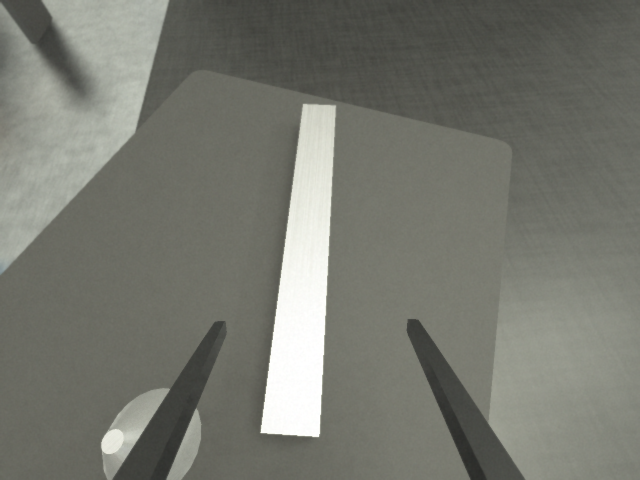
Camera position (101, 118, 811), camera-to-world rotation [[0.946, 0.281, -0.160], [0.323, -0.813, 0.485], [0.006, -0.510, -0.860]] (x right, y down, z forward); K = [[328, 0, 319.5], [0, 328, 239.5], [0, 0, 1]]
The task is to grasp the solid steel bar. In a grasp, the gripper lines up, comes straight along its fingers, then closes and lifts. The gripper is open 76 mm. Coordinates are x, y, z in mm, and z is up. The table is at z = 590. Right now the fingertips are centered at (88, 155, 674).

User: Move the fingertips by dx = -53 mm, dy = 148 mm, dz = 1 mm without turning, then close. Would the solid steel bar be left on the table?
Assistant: Yes

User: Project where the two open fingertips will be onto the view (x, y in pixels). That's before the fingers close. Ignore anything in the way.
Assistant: (257, 89) and (372, 89)

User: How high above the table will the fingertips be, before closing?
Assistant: 85 mm
